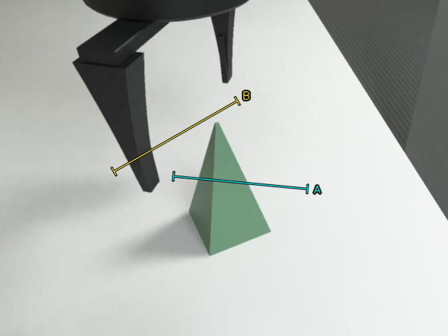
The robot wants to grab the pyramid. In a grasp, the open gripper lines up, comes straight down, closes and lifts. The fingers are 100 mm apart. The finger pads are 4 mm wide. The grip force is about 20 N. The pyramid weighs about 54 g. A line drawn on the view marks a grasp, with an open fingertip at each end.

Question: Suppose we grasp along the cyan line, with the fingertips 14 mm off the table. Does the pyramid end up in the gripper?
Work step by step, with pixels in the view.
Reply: Open fingertips: (173, 176) and (307, 188)
Way in: clear.
The fingers overlap it by 8 mm from their tips.
They only catch its edge, so the first finger pushes it aside.
Answer: No
